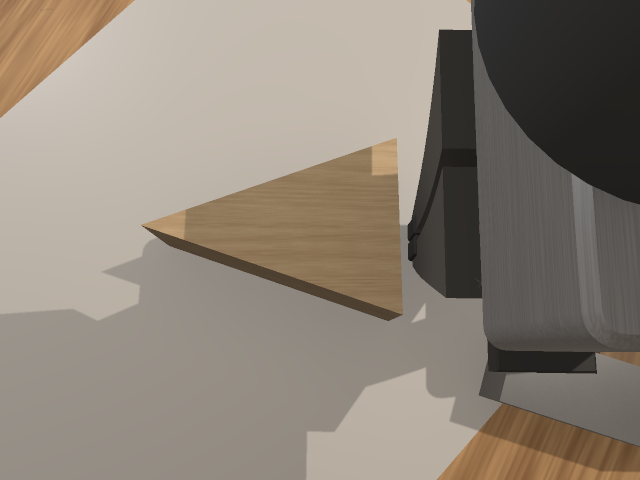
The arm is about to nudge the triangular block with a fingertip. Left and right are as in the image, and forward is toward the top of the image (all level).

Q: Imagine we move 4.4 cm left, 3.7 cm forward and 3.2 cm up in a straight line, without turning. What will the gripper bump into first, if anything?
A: The triangular block
